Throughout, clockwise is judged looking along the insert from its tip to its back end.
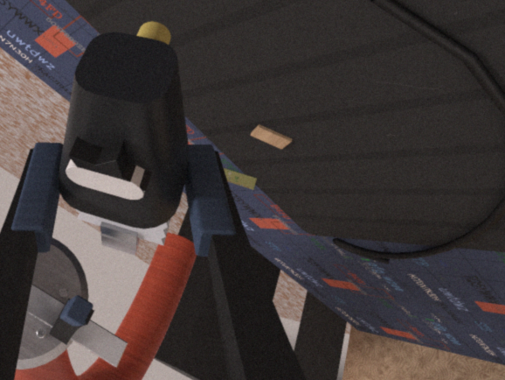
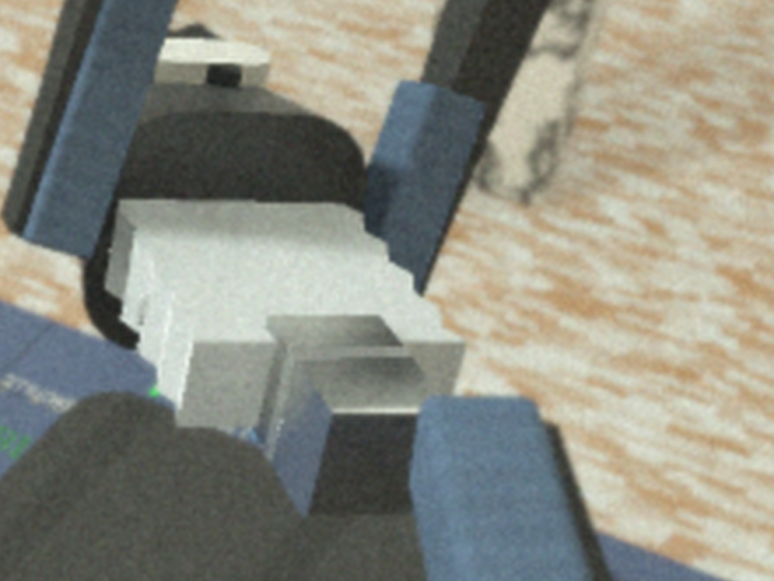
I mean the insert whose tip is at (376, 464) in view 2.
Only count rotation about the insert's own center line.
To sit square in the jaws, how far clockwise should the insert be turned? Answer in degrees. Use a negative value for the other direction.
17
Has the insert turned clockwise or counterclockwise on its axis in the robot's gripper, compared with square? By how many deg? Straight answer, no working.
17° counterclockwise
